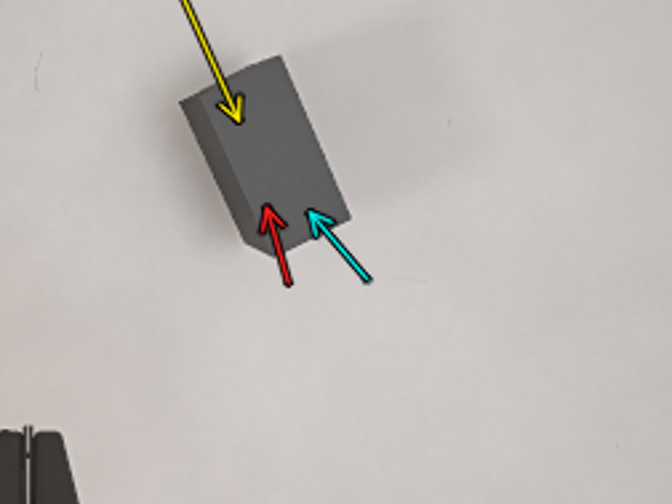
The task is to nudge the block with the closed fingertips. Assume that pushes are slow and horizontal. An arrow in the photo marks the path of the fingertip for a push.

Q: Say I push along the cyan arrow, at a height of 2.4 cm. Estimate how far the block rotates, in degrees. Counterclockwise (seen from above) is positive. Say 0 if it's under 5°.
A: 0
